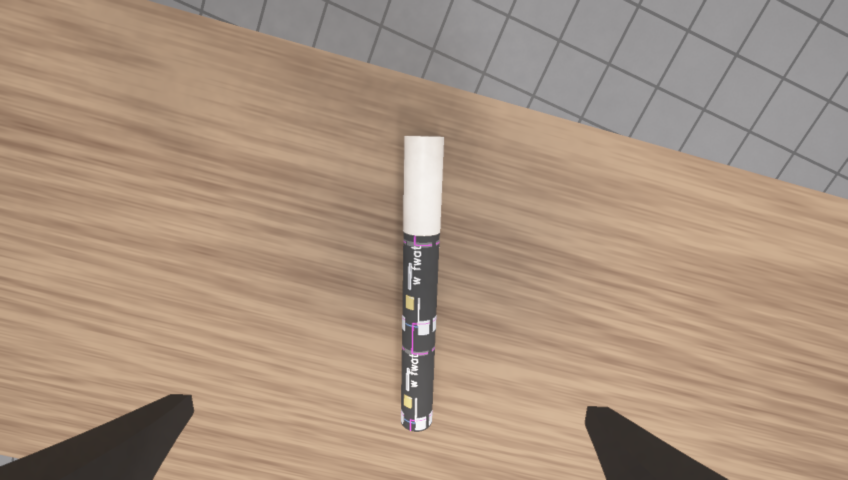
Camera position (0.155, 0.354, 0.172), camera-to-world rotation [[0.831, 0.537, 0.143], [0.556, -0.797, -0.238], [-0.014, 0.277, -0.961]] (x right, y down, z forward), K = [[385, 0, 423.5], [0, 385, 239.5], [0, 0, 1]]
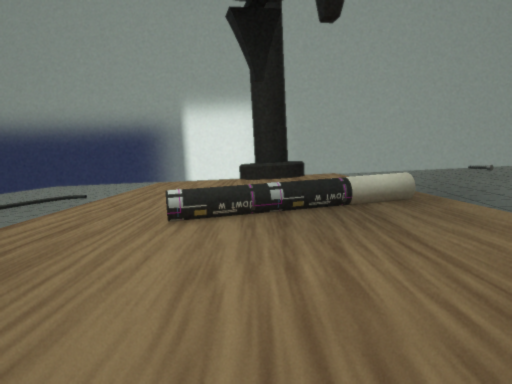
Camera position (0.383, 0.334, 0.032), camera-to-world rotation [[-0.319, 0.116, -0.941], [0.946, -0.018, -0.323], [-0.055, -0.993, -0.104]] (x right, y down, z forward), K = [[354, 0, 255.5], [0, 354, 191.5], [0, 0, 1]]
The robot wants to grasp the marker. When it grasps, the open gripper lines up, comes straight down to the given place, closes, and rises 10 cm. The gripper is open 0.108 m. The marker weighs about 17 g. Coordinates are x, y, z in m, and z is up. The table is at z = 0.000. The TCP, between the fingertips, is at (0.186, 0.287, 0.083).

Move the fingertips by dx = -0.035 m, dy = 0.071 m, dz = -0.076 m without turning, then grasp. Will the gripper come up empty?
Yes.
